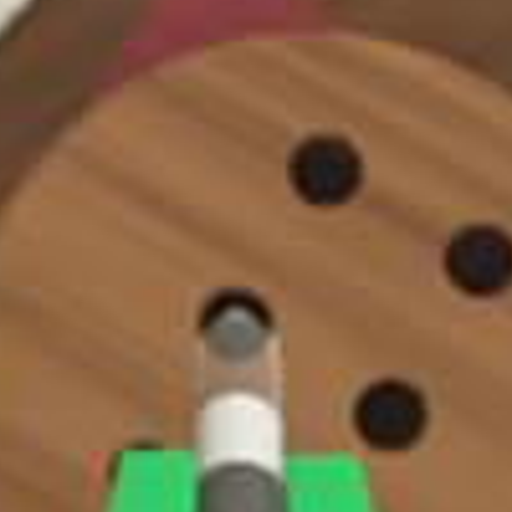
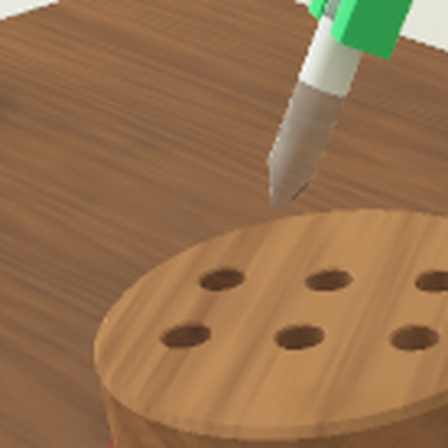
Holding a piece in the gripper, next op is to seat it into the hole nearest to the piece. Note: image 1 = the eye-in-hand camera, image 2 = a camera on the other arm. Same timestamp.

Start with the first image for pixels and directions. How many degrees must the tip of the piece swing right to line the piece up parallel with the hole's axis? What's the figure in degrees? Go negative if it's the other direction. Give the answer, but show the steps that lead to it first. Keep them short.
Tip at (236, 318)
30 mm back along its center line: (238, 458)
If it were straight, that would be at (229, 313)
The difference has a component of 7.4 px right
At about 9.82 px/mm, that's 7.4 / 9.82 = 0.8 mm
Its tail end leans asin(0.8 / 30) = 2° that way, so its tip points left
Final answer: 2

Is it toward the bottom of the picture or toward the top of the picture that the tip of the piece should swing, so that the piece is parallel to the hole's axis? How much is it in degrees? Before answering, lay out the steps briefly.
Tip at (236, 318)
30 mm back along its center line: (238, 458)
If it were straight, that would be at (229, 313)
The difference has a component of 145.3 px toward the bottom of the picture
At about 9.85 px/mm, that's 145.3 / 9.85 = 14.8 mm
Its tail end leans asin(14.8 / 30) = 30° that way, so its tip points toward the top of the picture
Final answer: 30° down

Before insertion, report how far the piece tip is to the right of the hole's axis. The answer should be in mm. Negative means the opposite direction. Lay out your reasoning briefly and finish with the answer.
Tip at (236, 318), hole at (234, 325)
Gap along the axis ≈ 27.7 mm
Pushed straight in, it lands at (241, 322)
Its miss has a component of 7.2 px right
Scale that way ≈ 7.77 px/mm
Offset = 7.2 / 7.77 = 0.9 mm
Final answer: 0.9
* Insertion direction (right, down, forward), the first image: [0.05, 0.07, 1.00]
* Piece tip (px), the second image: (276, 207)
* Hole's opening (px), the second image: (300, 335)
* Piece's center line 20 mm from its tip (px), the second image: (313, 110)
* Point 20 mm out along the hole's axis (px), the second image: (285, 245)
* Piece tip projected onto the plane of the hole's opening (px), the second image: (297, 333)

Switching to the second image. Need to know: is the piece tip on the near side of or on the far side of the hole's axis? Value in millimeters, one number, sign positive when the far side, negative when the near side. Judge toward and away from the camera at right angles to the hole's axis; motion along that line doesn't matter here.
0.8

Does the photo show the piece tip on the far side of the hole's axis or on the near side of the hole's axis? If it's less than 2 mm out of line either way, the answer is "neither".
neither

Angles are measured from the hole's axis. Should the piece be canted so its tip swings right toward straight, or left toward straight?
Right
